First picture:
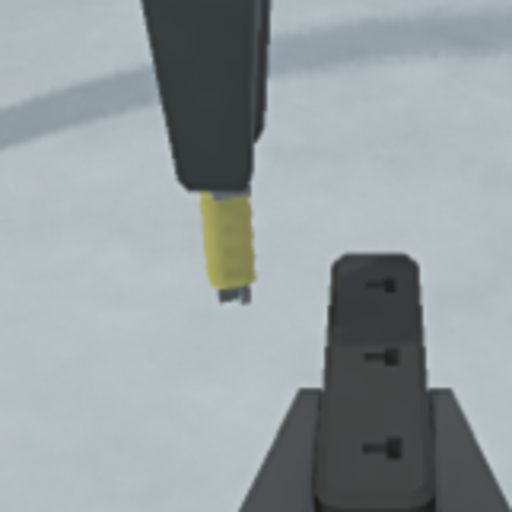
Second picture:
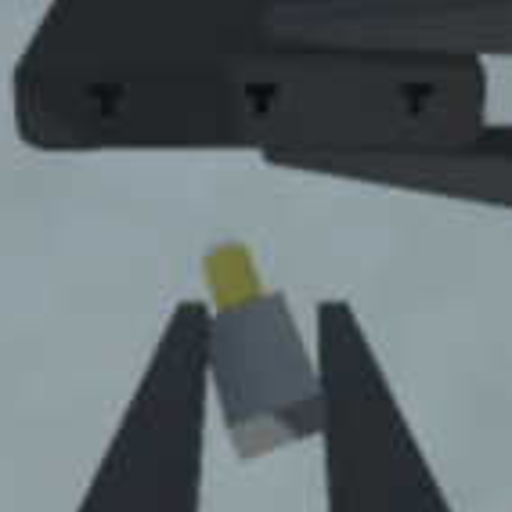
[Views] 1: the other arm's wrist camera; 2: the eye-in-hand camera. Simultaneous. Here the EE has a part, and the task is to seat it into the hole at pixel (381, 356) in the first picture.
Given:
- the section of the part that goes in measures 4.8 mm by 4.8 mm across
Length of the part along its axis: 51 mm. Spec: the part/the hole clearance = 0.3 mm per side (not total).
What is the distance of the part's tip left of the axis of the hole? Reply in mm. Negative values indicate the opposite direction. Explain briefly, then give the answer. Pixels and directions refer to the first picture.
Tip at (233, 298), hole at (381, 356)
Gap along the axis ≈ 7.2 mm
Pushed straight in, it lands at (235, 337)
Its miss has a component of 145.3 px left
Scale that way ≈ 6.29 px/mm
Offset = 145.3 / 6.29 = 23.1 mm
So: +23.1

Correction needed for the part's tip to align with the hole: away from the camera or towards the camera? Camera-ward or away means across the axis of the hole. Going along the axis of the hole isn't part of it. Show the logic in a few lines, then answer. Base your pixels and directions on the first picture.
The first picture: tip at (233, 298), hole at (381, 356)
The second picture: tip at (224, 254), hole at (261, 99)
Let g be the gap along the axis, d the offset away from the first picture's camera, and s the offset to the right in the first picture
s ≈ -23.1 mm
In the first picture it looks 9.2 mm out along the axis: 0.86 g + 0.51 d + 0.04 s = 9.2
In the second picture it looks -5.9 mm across the axis (right is positive): -1.0 d - 0.07 s = -5.9
Solving: g = 7.3 mm, d = 7.5 mm
So: Towards

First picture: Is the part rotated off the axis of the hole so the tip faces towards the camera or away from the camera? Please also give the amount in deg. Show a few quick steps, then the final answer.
Tip at (233, 298)
10 mm back along its center line: (228, 246)
If it were straight, that would be at (229, 240)
The difference has a component of 4.6 px towards the camera
At about 2.79 px/mm, that's 4.6 / 2.79 = 1.6 mm
Its tail end leans asin(1.6 / 10) = 9° that way, so its tip points away from the camera
So: Away, 9 degrees
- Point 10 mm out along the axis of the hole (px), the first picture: (381, 300)
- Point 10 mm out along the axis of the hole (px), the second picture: (261, 121)
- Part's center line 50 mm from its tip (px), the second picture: (279, 423)
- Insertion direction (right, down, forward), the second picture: [-0.01, -0.38, 0.93]
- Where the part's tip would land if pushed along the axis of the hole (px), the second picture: (225, 235)

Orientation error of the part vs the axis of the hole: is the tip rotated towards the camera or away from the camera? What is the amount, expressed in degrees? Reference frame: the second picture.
Away, 1 degree
